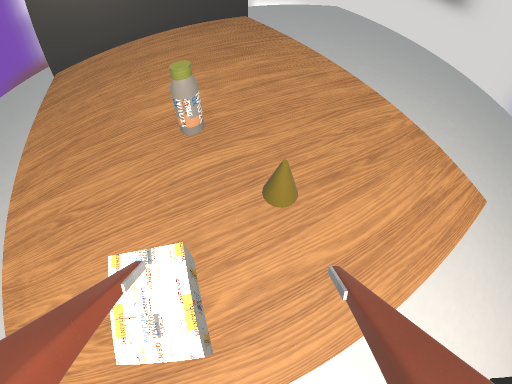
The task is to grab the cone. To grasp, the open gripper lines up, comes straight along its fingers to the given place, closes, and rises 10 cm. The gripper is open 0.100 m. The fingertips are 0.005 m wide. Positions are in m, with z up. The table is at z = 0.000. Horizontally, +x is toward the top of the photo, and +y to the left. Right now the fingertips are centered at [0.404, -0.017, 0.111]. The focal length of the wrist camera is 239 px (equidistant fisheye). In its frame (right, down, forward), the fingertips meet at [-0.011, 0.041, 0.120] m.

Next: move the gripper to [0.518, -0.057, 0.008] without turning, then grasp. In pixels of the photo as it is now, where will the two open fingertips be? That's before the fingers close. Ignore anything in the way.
[236, 197] and [323, 197]

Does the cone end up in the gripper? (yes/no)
no

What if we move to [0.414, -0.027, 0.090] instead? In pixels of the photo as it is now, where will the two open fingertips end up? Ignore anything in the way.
[174, 260] and [331, 262]

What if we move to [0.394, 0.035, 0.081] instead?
[98, 283] and [234, 299]

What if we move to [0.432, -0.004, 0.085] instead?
[150, 237] and [293, 241]

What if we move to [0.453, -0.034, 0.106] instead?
[188, 196] and [340, 197]

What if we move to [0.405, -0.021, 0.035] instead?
[186, 291] and [306, 293]

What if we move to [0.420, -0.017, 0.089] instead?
[162, 251] and [315, 255]

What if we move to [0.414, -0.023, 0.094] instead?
[167, 258] and [328, 260]
